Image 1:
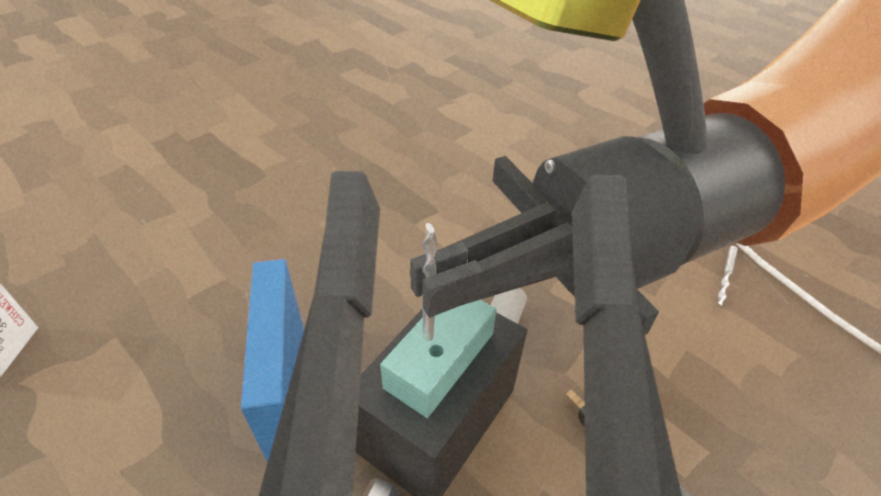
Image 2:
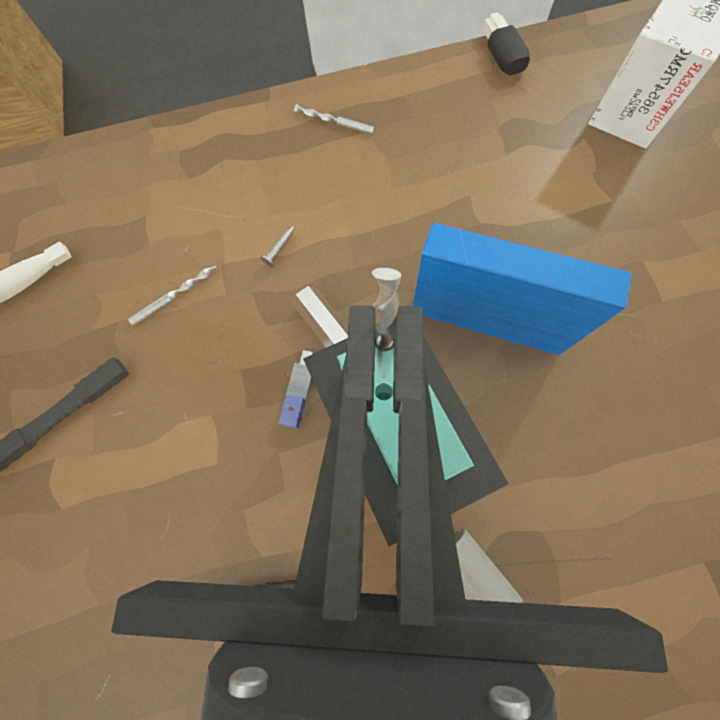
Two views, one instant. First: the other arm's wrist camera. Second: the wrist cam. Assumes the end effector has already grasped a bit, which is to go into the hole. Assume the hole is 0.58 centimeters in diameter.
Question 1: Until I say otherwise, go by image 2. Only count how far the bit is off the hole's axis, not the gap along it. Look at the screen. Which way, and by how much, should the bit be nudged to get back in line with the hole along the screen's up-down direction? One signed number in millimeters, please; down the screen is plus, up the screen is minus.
+3.6 mm
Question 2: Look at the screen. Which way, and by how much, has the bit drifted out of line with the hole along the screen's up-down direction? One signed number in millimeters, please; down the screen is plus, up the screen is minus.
-3.6 mm
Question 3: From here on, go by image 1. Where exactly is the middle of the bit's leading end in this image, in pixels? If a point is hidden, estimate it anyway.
[428, 336]
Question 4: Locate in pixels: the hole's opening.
[436, 350]
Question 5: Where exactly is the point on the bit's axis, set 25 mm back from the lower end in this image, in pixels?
[429, 293]
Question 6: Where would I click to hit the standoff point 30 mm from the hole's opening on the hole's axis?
[437, 302]
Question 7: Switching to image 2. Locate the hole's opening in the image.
[383, 391]
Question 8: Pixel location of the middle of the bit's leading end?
[384, 371]
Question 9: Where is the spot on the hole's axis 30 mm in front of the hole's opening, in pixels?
[384, 364]
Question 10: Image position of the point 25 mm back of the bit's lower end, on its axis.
[384, 341]
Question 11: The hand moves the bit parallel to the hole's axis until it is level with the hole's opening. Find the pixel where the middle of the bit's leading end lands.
[383, 380]
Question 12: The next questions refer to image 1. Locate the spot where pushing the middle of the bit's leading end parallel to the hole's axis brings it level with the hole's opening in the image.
[428, 353]
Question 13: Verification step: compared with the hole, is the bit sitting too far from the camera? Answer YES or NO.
NO
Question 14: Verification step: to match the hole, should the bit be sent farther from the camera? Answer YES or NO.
YES
